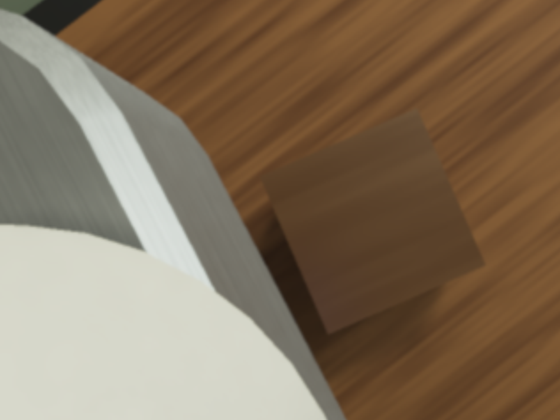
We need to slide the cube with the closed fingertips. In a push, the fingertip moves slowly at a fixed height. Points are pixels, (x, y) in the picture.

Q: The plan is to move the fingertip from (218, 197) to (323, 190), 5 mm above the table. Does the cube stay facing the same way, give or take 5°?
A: No
